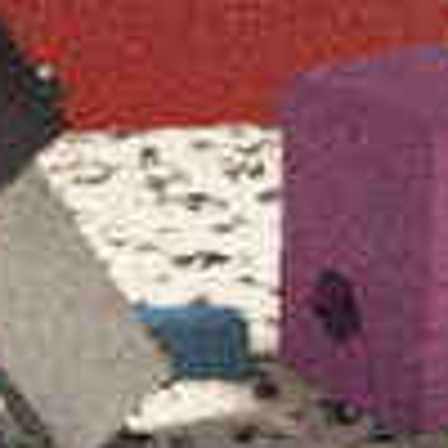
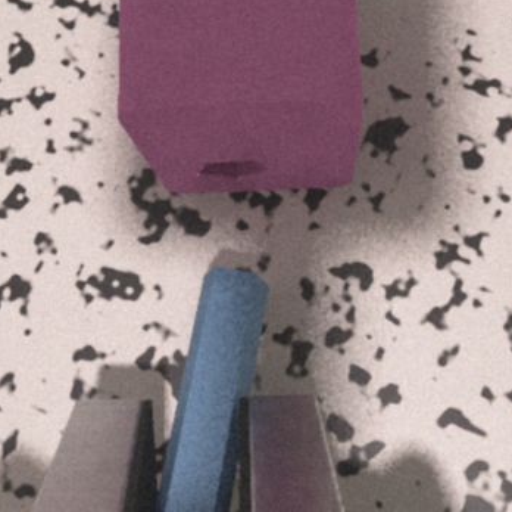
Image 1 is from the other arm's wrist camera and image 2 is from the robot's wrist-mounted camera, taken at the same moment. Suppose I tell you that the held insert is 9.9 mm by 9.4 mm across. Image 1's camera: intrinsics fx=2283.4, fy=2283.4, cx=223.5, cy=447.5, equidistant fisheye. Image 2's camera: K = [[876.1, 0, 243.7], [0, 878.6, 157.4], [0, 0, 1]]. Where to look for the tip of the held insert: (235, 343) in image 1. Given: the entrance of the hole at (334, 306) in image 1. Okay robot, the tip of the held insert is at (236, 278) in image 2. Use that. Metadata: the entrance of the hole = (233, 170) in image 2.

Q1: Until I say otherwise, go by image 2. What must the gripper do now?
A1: Swing the held insert's rear end 12° right and 7° away from the camera, pivoting on its tip. Roll it 4° counterclockwise, as seen from its rear end. Shift the held insert 1.2 mm towards the camera. Then guide it straight in.

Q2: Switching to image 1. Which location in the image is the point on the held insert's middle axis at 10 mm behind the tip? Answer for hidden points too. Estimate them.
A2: (163, 346)

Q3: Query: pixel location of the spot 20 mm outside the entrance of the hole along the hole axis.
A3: (209, 342)

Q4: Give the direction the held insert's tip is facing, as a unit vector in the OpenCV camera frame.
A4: [0.90, -0.05, 0.44]

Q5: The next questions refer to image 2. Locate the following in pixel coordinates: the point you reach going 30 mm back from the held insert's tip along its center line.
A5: (194, 494)

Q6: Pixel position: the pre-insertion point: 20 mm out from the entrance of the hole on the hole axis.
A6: (236, 305)

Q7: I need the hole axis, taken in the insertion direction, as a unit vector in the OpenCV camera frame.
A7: [-0.03, -0.96, 0.28]

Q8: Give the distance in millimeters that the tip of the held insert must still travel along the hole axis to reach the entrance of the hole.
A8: 15.9 mm

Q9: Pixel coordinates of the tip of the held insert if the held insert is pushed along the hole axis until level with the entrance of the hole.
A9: (234, 172)

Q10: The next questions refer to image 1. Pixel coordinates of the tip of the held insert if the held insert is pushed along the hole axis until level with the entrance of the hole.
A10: (334, 315)

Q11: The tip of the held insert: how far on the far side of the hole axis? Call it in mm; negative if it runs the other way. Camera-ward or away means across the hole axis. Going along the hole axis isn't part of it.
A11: 0.6
